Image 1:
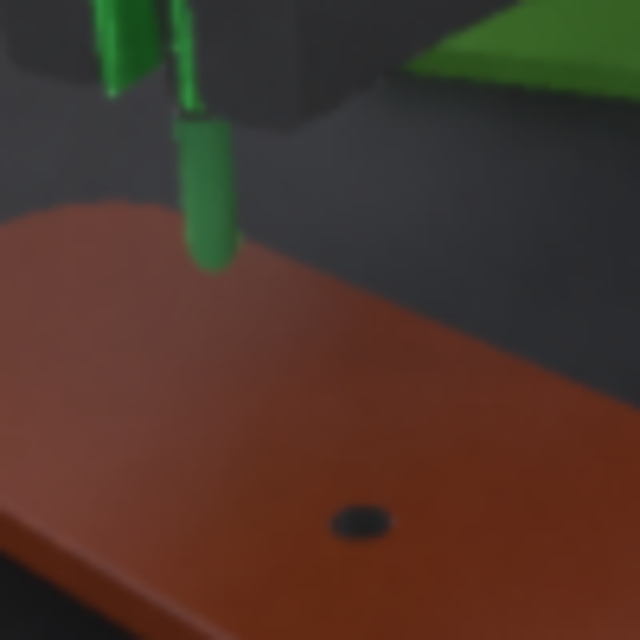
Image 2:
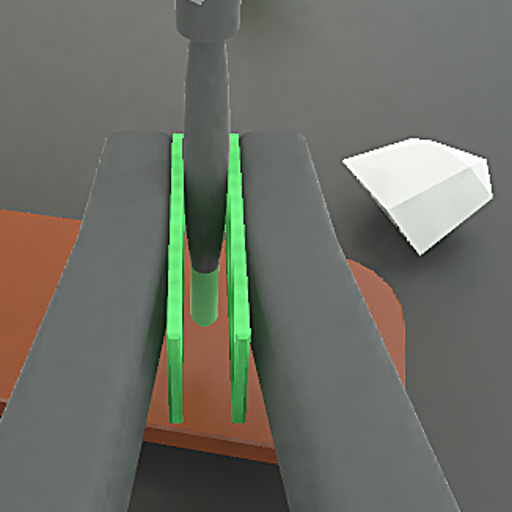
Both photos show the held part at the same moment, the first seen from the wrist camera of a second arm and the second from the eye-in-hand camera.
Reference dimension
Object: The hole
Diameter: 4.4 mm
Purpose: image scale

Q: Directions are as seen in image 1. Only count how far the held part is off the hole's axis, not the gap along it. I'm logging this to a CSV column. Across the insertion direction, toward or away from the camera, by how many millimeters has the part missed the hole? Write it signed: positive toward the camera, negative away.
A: -23.9

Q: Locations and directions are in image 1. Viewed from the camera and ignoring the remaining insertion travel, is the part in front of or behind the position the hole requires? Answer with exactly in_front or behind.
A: behind

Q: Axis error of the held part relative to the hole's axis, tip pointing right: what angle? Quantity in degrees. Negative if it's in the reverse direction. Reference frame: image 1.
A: -1

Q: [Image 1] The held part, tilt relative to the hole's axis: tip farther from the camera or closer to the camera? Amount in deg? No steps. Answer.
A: closer, 1 deg
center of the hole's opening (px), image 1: (361, 522)
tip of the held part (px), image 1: (215, 262)
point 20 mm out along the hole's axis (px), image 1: (339, 270)
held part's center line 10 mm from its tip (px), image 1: (204, 146)
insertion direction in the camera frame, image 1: [0.11, 0.93, 0.34]
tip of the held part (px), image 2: (204, 319)
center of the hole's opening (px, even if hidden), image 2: (76, 284)
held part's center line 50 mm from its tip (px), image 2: (207, 56)
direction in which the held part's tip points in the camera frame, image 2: [0.00, 0.80, 0.60]
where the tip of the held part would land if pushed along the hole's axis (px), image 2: (204, 352)
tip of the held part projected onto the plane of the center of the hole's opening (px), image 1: (224, 351)
